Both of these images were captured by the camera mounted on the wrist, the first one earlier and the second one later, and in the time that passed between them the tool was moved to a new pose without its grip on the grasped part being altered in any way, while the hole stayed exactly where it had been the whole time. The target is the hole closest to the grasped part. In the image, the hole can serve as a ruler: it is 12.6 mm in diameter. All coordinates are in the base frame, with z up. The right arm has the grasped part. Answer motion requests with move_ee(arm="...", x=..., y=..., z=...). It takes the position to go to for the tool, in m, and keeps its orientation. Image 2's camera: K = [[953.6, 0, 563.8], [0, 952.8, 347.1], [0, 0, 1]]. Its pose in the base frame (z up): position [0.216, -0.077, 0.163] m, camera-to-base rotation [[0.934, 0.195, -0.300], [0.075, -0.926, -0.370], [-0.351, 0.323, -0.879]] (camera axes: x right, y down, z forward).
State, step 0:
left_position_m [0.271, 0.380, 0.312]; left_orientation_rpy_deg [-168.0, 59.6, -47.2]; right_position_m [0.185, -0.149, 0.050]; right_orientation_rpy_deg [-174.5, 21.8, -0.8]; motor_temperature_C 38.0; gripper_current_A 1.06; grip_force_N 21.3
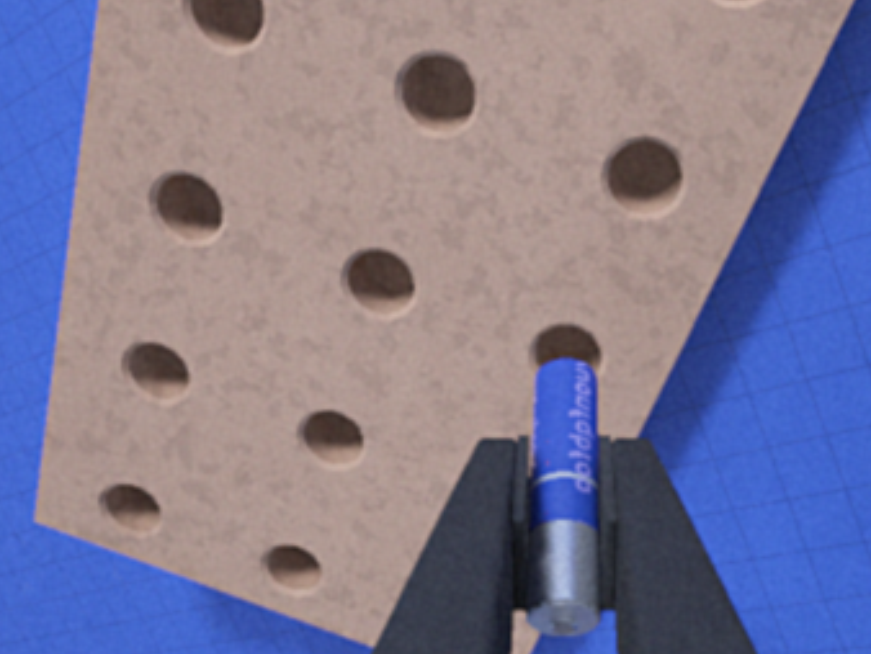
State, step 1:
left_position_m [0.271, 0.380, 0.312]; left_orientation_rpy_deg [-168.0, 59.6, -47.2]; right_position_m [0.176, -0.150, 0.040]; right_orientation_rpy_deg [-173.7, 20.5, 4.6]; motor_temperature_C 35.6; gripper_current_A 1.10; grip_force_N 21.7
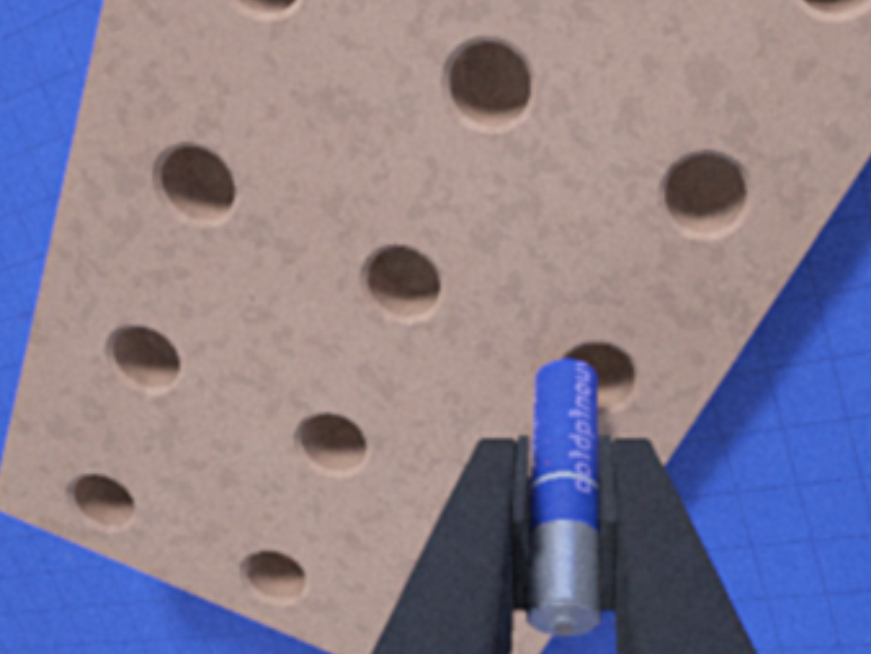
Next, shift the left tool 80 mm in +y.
move_ee(arm="left", x=0.271, y=0.460, z=0.312)
